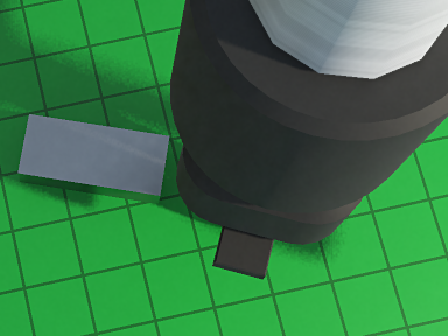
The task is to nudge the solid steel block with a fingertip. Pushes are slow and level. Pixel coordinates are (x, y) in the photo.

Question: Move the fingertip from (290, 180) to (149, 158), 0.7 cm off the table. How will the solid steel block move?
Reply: It slides along with almost no turn.
